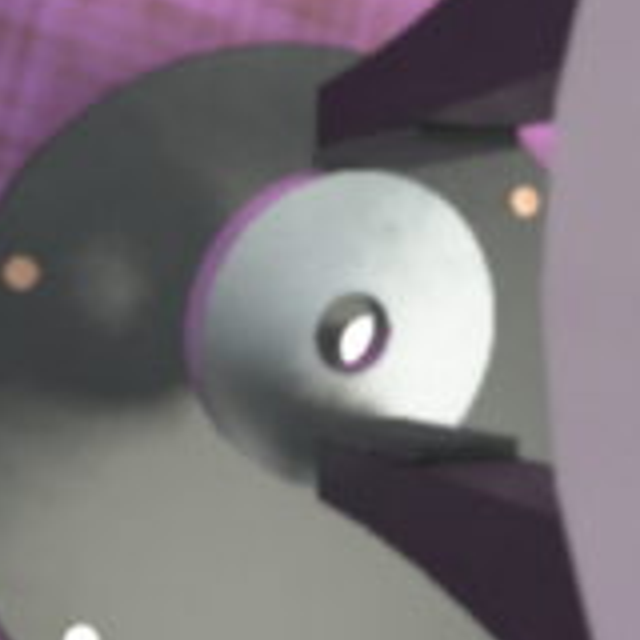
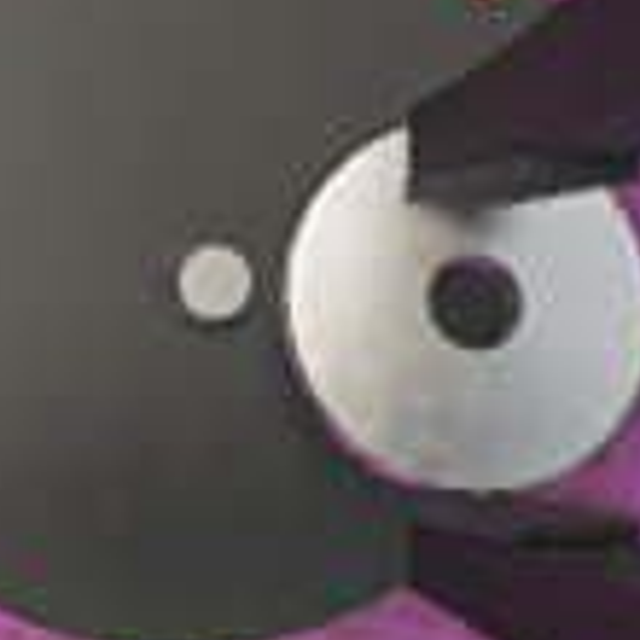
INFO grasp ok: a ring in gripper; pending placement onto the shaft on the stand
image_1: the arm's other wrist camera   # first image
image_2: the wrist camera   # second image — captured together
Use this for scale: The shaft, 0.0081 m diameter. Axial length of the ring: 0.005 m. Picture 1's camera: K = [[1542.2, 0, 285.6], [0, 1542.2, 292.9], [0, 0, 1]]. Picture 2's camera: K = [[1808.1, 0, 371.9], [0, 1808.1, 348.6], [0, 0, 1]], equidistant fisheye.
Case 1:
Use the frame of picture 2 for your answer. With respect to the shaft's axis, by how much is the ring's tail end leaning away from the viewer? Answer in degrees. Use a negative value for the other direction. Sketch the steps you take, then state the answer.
Leading end at (461, 312)
10 mm back along its center line: (490, 291)
If it were straight, that would be at (500, 317)
The difference has a component of 12.1 px toward the viewer
At about 9.71 px/mm, that's 12.1 / 9.71 = 1.2 mm
Its tail end leans asin(1.2 / 10) = 7° that way, so its leading end points away from the viewer
Answer: -7

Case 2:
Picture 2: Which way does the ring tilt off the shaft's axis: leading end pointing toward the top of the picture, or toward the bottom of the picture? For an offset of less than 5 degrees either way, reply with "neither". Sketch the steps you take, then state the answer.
Leading end at (461, 312)
10 mm back along its center line: (490, 291)
If it were straight, that would be at (500, 317)
The difference has a component of 24.8 px toward the top of the picture
At about 10.56 px/mm, that's 24.8 / 10.56 = 2.3 mm
Its tail end leans asin(2.3 / 10) = 13° that way, so its leading end points toward the bottom of the picture
Answer: down

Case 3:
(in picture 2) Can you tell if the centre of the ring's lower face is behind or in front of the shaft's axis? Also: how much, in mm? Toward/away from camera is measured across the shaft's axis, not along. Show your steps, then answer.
Picture 2: leading end at (461, 312), shaft at (215, 282)
Picture 1: leading end at (333, 325), shaft at (371, 347)
Let g be the gap along the axis, d the offset away from picture 2's camera, and s the offset downward in picture 2
s ≈ -0.7 mm
In picture 2 it looks 24.7 mm out along the axis: 0.24 g + 0.97 d + 0.01 s = 24.7
In picture 1 it looks -4.1 mm out along the axis: 0.39 g - 0.9 d + 0.19 s = -4.1
Solving: g = 30.9 mm, d = 17.8 mm
Answer: 17.8 mm behind
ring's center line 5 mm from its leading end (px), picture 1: (353, 333)
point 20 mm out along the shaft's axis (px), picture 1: (432, 341)
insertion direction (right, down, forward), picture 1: [-0.33, 0.07, 0.94]
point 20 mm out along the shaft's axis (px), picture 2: (262, 289)
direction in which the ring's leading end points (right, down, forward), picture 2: [-0.23, 0.18, 0.96]
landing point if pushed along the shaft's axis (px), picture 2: (362, 297)
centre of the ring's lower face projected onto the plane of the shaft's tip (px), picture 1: (250, 337)

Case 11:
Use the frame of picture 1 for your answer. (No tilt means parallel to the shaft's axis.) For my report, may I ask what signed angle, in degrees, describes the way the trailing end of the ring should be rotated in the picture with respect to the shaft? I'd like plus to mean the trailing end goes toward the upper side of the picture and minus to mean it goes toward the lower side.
+15°

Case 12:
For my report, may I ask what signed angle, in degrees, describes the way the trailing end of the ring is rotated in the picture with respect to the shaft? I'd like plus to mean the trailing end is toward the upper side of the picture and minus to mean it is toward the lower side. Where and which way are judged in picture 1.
-15°
